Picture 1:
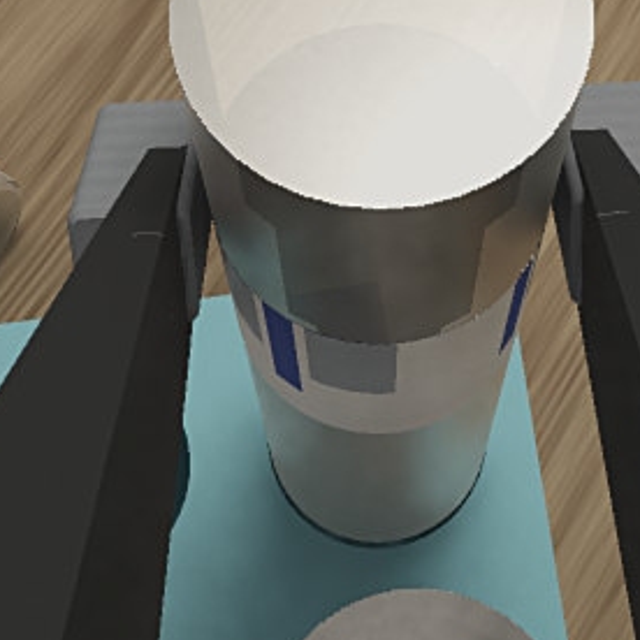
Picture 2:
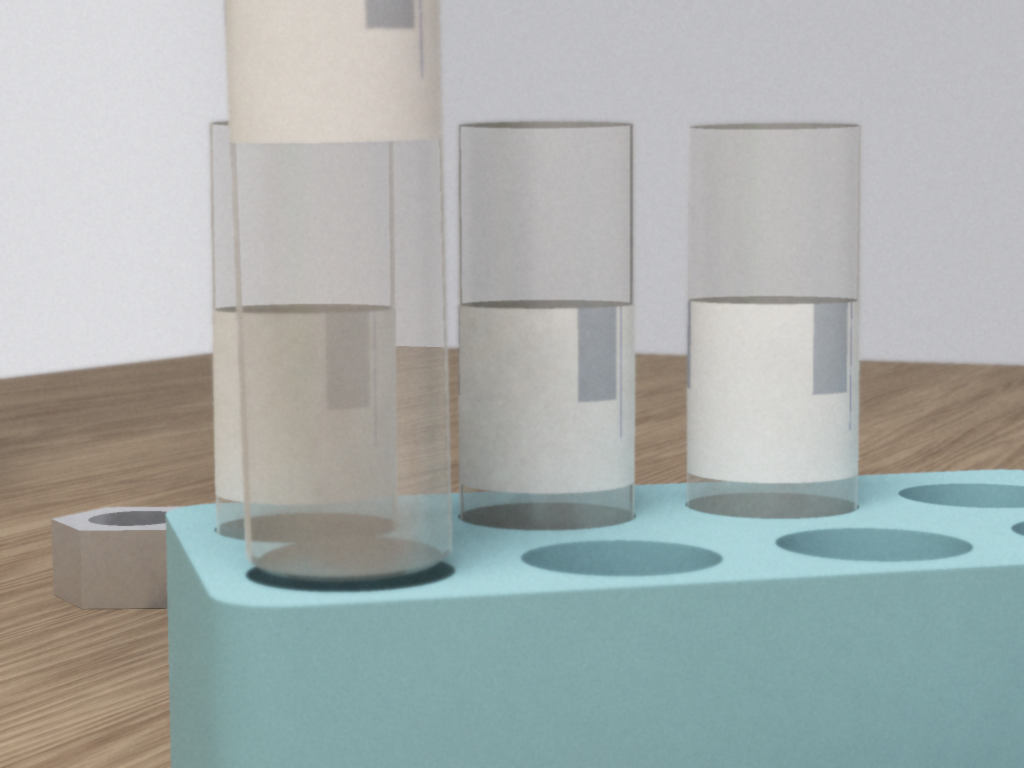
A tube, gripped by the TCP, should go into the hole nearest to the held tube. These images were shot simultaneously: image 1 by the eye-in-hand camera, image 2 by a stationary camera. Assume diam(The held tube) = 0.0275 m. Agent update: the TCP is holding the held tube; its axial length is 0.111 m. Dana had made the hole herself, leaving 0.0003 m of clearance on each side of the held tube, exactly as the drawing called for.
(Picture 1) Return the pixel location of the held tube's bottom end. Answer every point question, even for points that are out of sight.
[378, 429]
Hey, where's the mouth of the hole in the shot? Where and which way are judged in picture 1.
[377, 432]
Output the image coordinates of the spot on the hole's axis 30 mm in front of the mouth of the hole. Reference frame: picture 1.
[372, 382]
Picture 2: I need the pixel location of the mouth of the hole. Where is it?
[351, 571]
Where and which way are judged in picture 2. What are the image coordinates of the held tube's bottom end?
[349, 558]
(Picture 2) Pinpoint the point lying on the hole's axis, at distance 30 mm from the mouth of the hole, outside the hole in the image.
[348, 348]
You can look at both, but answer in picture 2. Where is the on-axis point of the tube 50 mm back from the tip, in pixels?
[338, 183]
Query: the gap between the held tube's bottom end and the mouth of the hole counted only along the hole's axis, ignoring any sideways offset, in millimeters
1.9 mm
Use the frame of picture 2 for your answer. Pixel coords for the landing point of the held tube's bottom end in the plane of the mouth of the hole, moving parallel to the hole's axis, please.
[350, 571]
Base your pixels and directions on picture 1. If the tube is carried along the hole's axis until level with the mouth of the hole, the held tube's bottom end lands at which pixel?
[378, 432]
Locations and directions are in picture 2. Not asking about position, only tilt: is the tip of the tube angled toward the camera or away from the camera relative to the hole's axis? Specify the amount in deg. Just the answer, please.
away, 3.4°
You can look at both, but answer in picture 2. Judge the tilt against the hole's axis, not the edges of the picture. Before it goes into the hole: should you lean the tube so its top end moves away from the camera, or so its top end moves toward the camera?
away
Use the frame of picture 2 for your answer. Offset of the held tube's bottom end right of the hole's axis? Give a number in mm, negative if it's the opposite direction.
-0.1
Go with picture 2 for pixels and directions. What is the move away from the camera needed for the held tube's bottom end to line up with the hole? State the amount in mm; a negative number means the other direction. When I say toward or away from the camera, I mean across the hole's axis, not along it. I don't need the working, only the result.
0.0
